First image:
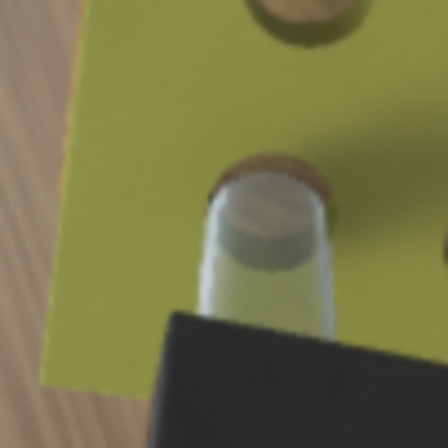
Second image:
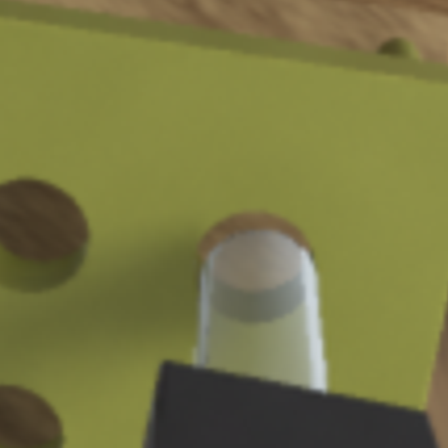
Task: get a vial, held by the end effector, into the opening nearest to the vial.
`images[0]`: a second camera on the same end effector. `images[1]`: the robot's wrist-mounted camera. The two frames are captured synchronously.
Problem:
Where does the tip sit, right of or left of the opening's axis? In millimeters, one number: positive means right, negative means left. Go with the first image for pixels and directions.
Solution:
-0.4
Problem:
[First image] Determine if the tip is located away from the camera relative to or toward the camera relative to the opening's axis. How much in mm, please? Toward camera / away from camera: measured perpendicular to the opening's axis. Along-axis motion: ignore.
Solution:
0.0 mm
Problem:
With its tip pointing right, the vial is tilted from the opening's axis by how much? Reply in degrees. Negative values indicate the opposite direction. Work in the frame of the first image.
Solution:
0
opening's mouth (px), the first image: [271, 212]
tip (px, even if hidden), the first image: [267, 223]
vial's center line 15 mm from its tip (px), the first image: [266, 296]
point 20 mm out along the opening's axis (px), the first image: [272, 311]
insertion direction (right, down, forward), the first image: [0.00, -0.29, 0.96]
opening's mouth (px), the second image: [254, 268]
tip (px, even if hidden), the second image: [258, 278]
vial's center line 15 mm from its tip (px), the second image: [258, 348]
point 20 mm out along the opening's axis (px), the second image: [253, 360]
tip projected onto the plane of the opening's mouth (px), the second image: [258, 268]
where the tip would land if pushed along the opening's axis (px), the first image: [267, 212]
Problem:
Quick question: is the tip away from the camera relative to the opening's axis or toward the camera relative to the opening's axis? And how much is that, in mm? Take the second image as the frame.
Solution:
0.0 mm
